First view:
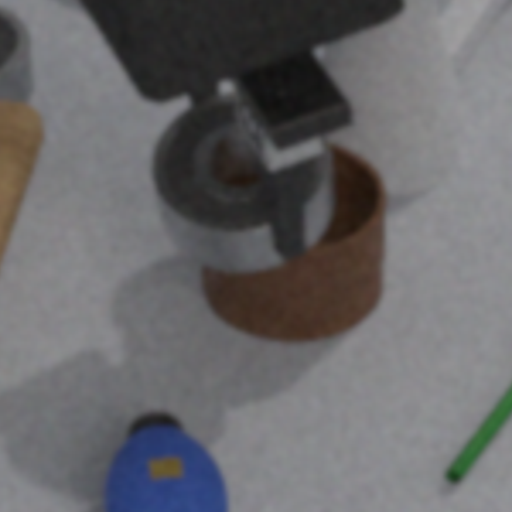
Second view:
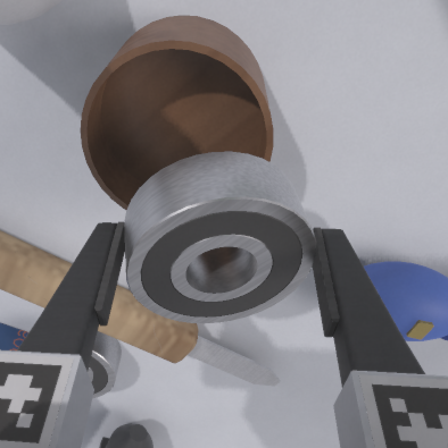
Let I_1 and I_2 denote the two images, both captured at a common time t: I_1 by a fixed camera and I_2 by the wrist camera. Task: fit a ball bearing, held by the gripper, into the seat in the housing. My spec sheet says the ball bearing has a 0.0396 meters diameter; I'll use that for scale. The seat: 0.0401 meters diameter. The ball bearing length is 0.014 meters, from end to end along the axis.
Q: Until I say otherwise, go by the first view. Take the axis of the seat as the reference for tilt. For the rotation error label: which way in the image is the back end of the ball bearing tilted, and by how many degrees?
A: Left, 5°
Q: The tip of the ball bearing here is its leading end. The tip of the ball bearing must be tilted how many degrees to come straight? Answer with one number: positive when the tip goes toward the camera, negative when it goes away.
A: +14°
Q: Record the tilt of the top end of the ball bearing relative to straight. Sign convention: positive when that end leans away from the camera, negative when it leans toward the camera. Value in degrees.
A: -14°
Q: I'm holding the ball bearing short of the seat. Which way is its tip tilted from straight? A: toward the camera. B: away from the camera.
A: B
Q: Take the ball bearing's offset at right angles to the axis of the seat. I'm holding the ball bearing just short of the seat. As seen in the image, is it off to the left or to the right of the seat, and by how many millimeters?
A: To the left, 10.5 mm
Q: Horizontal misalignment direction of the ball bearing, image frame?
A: left
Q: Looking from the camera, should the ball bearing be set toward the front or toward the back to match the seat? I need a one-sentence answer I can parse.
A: It should be set toward the back.
